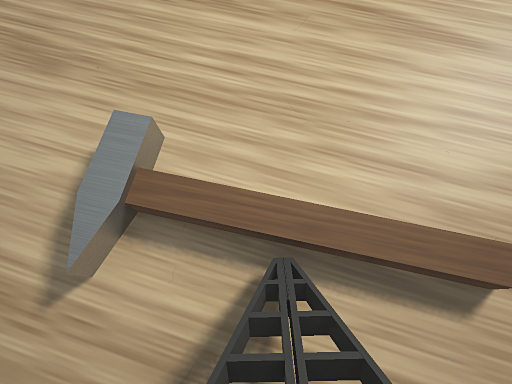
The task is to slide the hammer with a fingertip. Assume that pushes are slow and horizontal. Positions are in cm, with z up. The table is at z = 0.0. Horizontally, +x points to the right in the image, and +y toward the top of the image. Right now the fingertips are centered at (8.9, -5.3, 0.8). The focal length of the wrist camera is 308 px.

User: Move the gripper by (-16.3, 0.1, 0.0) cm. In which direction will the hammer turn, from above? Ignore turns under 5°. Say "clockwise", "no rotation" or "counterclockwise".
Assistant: clockwise
